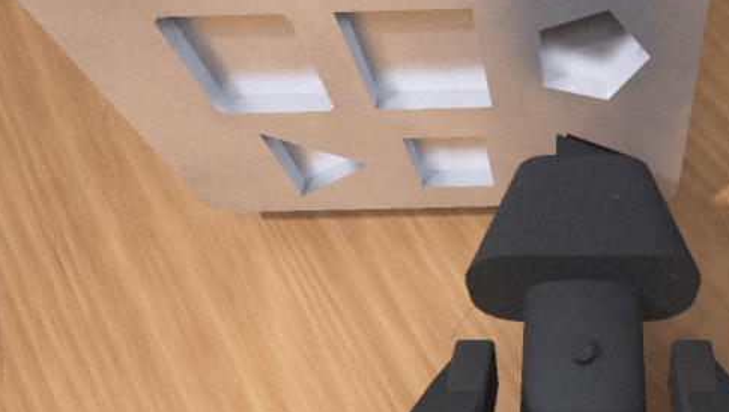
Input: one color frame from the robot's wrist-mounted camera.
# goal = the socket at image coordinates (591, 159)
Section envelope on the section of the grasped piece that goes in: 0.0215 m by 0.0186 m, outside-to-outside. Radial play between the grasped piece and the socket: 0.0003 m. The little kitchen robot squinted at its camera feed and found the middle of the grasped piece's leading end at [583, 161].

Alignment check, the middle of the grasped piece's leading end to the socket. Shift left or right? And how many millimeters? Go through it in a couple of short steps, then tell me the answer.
Leading end at [583, 161], socket at [591, 159]
Gap along the axis ≈ 14.3 mm
Pushed straight in, it lands at [582, 116]
Its miss has a component of 8.2 px left
Scale that way ≈ 3.73 px/mm
Offset = 8.2 / 3.73 = 2.2 mm
So: right, 2.2 mm
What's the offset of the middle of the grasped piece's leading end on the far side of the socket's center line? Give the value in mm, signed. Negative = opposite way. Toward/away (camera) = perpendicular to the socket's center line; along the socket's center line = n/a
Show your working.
Leading end at [583, 161], socket at [591, 159]
Gap along the axis ≈ 14.3 mm
Pushed straight in, it lands at [582, 116]
Its miss has a component of 43.0 px towards the camera
Scale that way ≈ 2.48 px/mm
Offset = 43.0 / 2.48 = 17.3 mm
So: -17.3
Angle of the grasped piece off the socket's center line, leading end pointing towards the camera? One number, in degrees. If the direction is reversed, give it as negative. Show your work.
If it were straight, the grasped piece would be seen about 52° from end-on
It's seen about 52° from end-on
Its back end leans 52 - 52 = 0°
So: 0
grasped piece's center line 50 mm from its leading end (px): [583, 347]
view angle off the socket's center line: 52 degrees
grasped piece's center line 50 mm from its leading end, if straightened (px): [585, 347]
